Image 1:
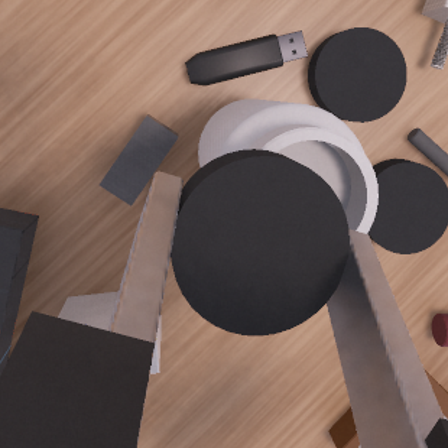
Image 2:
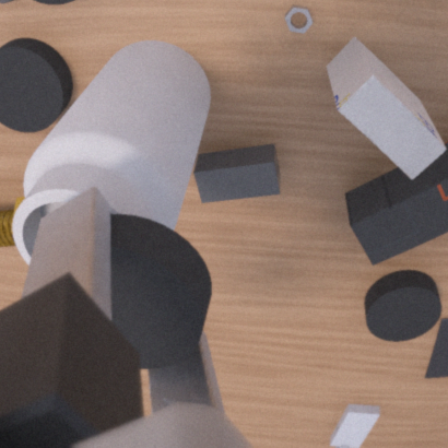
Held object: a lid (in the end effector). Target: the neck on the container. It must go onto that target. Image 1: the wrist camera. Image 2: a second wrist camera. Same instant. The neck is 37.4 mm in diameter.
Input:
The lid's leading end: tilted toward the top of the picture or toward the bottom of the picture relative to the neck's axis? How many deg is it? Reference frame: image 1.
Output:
Up, 1 deg
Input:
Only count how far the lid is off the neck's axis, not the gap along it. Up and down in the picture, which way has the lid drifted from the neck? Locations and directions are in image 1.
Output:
Down
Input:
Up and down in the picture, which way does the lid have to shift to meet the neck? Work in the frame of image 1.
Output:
Up
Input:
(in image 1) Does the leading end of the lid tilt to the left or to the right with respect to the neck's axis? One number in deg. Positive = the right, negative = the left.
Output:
-3
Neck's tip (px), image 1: [311, 198]
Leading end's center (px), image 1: [251, 231]
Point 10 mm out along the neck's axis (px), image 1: [321, 206]
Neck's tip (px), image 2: [74, 248]
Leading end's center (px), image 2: [133, 279]
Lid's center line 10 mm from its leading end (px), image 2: [122, 305]
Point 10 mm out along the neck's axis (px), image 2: [61, 272]
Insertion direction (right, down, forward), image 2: [0.28, -0.53, 0.80]
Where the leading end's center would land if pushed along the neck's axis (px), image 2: [136, 271]
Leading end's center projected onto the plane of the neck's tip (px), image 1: [249, 227]
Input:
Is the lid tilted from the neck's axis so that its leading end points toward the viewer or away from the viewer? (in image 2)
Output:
Away
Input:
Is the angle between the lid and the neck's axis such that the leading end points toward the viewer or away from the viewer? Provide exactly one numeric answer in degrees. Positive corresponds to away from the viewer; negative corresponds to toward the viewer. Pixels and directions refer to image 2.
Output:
2
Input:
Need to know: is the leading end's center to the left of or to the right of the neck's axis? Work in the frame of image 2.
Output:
Right
